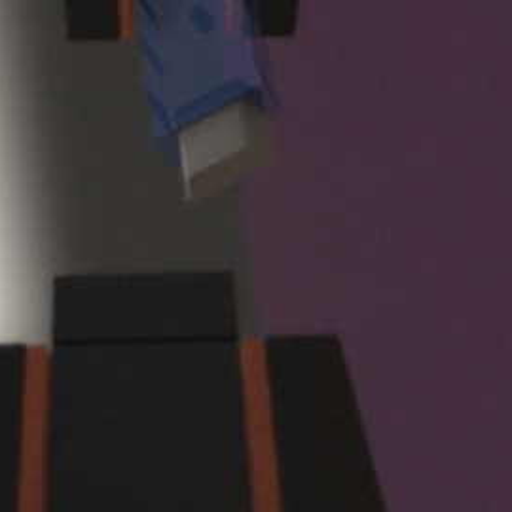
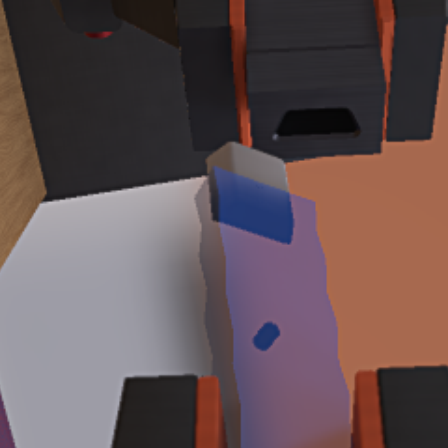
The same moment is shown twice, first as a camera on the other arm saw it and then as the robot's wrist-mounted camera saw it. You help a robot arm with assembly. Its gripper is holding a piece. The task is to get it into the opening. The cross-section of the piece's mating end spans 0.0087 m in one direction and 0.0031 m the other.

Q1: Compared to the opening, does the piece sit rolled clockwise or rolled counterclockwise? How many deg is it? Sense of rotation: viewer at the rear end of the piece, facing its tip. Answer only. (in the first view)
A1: 31° clockwise

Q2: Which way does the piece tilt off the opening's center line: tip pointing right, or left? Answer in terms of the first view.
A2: Right

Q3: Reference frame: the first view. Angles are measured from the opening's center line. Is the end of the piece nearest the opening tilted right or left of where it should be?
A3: right

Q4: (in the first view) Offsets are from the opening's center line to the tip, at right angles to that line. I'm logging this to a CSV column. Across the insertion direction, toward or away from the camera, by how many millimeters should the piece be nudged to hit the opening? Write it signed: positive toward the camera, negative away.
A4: -4

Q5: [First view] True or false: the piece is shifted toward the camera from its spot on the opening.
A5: True

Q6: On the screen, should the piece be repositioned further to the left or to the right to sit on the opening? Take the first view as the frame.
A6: It should be repositioned further to the left.
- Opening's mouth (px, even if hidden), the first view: [144, 308]
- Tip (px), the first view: [224, 172]
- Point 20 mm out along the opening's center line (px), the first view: [139, 143]
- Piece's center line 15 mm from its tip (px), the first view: [204, 57]
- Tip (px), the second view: [250, 161]
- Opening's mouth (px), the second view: [316, 124]
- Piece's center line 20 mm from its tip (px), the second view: [270, 313]
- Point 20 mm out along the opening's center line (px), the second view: [328, 258]
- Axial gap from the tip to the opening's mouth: 11 mm
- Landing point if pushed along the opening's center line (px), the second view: [248, 90]
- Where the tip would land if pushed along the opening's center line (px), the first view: [232, 268]

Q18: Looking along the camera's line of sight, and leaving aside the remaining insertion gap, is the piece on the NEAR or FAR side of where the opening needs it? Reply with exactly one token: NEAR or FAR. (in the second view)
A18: NEAR
